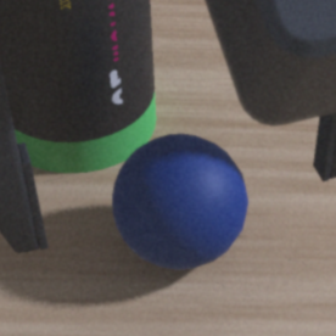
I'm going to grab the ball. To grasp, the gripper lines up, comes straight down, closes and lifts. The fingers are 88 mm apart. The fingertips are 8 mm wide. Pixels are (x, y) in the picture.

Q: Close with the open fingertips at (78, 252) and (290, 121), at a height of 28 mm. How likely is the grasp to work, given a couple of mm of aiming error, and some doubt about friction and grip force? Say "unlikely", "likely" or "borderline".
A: borderline
